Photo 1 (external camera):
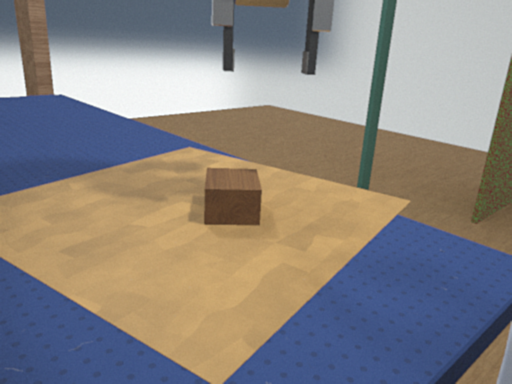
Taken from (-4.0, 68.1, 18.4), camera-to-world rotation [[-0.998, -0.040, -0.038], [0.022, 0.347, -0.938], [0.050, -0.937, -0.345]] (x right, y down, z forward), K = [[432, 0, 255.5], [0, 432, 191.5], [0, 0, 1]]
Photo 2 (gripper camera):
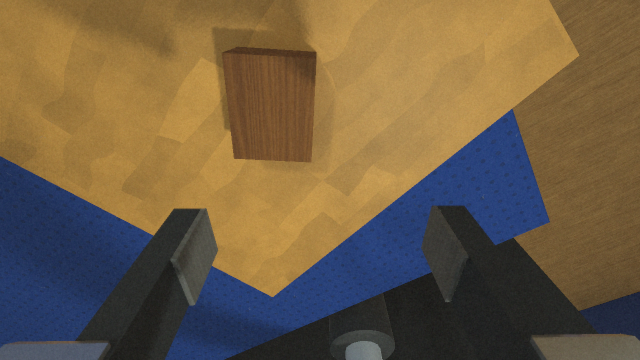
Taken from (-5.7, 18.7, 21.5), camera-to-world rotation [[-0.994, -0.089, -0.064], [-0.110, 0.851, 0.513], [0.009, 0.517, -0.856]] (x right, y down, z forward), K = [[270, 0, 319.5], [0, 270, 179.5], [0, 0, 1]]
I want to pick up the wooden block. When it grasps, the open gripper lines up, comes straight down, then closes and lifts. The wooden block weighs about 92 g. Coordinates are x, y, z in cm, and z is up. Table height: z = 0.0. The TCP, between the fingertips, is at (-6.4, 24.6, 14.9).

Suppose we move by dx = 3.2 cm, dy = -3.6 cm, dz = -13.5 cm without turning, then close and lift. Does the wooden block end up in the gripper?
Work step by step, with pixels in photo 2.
Open fingertips: (225, 51) and (327, 50)
Their height above the table: 1.4 cm
Way in: clear.
The fingers overlap it by 2.5 cm from their tips.
Width at the pads: 5.6 cm
Once gripped, the pads press on it head-on.
Weight: about 92 g
Center of mass: (275, 105), 3.3 cm horizontally from the middle of where it's gripped
The pads can hold that.
Answer: Yes.

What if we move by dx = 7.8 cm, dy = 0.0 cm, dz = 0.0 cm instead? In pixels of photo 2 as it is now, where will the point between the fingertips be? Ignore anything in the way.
(66, 208)

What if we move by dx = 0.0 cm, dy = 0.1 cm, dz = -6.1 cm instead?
(318, 151)
